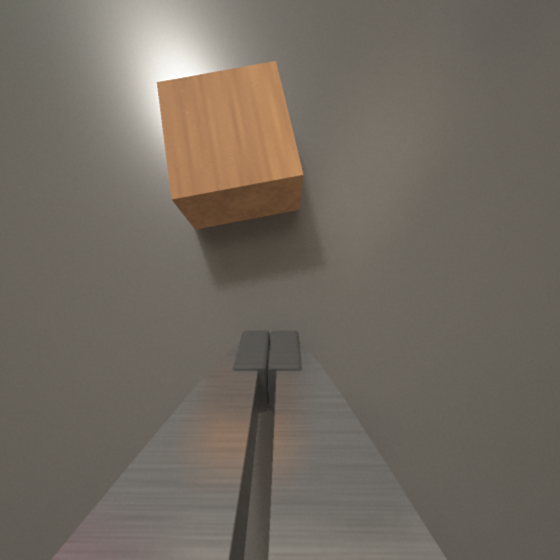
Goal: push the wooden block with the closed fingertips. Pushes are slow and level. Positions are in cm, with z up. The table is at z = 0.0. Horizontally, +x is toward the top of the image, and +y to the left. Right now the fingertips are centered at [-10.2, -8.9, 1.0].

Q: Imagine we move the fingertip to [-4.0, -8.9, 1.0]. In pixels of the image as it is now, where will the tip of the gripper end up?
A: [272, 167]

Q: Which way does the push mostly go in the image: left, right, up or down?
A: up

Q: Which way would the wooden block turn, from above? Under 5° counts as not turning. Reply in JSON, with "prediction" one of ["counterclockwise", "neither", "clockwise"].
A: {"prediction": "counterclockwise"}

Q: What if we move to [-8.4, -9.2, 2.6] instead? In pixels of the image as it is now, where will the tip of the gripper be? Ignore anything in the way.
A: [280, 280]

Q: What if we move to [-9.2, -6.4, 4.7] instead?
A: [122, 302]

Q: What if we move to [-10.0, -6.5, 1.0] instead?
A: [191, 344]
